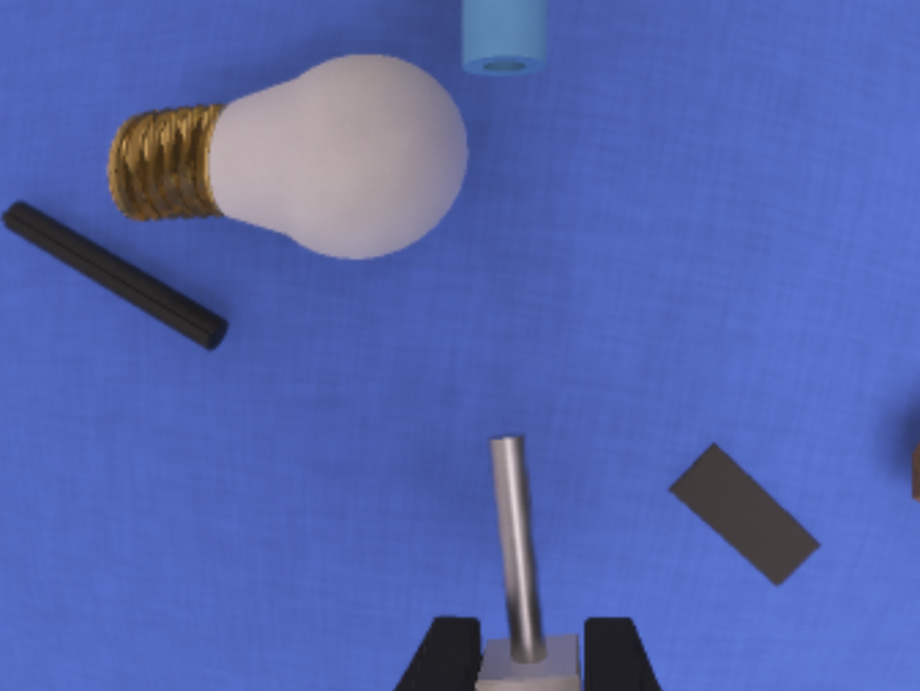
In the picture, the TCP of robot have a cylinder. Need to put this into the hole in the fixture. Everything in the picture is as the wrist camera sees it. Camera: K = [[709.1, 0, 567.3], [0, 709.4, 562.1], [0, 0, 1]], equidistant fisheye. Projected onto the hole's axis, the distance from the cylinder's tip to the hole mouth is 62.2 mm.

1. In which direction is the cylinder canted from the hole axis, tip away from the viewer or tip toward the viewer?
Away

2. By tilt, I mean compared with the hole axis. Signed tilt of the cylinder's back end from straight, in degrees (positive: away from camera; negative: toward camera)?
-6.9°

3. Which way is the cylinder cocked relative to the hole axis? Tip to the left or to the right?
Left

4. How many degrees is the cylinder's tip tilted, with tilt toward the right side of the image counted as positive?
-3.9°

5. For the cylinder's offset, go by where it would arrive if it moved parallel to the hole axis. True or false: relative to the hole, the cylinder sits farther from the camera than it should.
False

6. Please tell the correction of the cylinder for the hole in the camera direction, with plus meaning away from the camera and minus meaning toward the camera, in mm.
+3.7 mm
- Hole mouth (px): (504, 66)
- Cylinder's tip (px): (506, 435)
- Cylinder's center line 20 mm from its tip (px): (517, 549)
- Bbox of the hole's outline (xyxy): [483, 61, 526, 71]
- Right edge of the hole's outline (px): (526, 66)
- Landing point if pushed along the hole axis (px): (501, 60)
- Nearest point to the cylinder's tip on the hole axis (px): (509, 430)
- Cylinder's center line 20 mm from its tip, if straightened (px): (510, 545)
